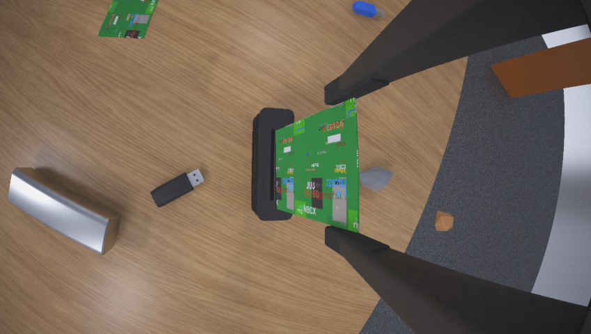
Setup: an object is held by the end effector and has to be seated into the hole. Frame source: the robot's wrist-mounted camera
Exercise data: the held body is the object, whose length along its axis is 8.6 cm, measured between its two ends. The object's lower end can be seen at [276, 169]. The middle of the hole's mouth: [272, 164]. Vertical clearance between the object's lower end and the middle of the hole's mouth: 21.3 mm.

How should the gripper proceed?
Tilt the object's tail end 8 degrees left and 2 degrees toward the bottom of the picture, pivoting on its tip. Move the object 0.21 cm right and 0.39 cm toward the top of the picture. Then guide it straight in.
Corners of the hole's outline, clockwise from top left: [271, 128], [275, 128], [273, 200], [270, 200]
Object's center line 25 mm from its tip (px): [292, 168]
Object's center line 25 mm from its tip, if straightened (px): [286, 170]
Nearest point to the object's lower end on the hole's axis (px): [279, 164]
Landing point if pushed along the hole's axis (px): [270, 169]
